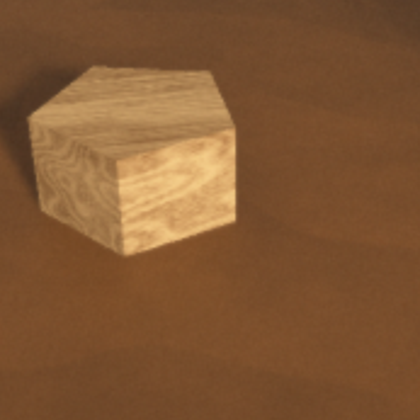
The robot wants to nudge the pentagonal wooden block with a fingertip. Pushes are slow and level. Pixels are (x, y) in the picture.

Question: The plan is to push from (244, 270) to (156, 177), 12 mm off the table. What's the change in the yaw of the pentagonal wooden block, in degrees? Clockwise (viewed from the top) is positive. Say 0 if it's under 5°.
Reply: 0
